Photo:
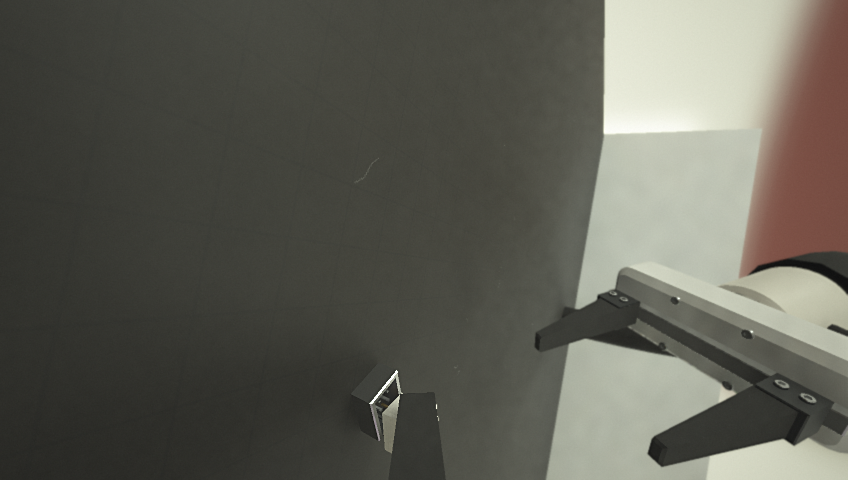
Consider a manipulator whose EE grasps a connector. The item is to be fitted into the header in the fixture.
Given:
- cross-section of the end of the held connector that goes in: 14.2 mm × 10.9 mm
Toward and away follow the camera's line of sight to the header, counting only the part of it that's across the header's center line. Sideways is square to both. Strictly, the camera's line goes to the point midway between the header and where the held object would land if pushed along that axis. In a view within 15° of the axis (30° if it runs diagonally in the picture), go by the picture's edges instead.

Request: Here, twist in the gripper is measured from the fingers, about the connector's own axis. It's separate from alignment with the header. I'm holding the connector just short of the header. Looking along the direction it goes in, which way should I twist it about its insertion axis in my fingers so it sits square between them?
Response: Counterclockwise
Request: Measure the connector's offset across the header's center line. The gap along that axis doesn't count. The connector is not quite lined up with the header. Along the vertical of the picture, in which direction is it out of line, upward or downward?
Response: Downward
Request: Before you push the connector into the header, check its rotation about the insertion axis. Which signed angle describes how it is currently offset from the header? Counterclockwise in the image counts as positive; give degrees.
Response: -12°
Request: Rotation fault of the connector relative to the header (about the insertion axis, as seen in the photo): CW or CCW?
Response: CW
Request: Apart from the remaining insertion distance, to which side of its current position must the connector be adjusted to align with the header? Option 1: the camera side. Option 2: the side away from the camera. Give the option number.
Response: 1
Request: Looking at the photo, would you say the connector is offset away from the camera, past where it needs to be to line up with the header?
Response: Yes
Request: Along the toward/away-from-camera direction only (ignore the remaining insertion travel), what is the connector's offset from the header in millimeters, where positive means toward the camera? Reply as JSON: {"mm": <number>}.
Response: {"mm": -5.8}
